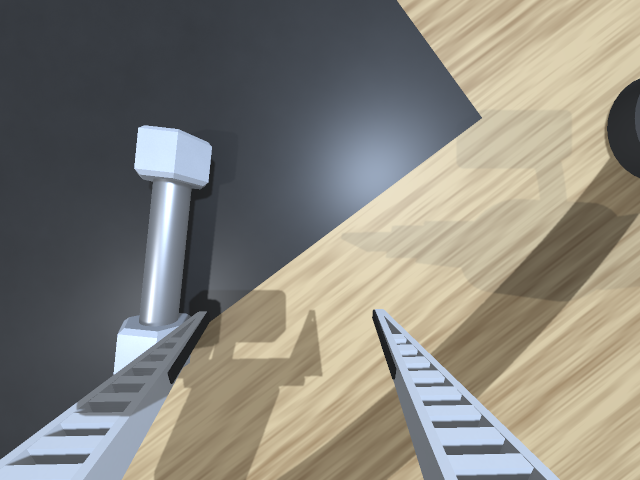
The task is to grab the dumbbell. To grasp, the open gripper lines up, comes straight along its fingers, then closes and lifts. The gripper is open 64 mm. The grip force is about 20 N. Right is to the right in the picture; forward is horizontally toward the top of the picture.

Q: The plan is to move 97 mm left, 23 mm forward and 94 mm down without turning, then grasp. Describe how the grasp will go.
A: It's held firmly, and lifts cleanly.

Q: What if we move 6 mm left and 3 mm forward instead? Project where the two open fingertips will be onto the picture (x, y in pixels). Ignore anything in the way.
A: (194, 307) and (356, 304)

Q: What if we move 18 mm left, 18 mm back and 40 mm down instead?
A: (208, 325) and (324, 323)
